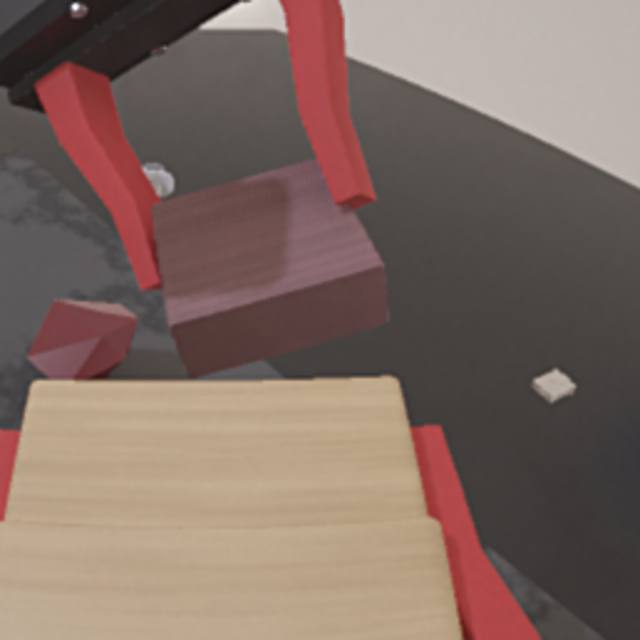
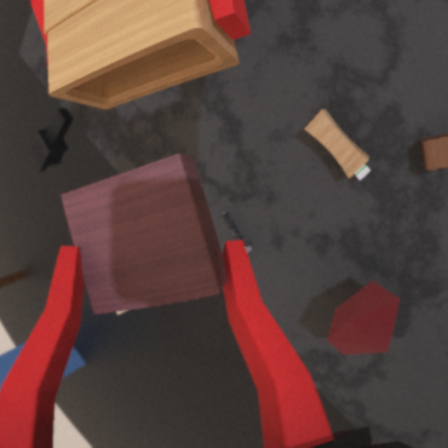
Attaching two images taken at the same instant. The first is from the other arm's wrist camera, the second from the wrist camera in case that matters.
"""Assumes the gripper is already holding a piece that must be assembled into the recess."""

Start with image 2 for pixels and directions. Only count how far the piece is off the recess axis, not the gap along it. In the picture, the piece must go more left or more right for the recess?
More right
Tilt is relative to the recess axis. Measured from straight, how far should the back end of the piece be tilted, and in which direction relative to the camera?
2°, away from the camera
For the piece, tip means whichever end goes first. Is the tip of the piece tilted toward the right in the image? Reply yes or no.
no
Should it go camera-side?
Yes.
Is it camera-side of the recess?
No.
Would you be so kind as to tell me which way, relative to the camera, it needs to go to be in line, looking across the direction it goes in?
Toward the camera
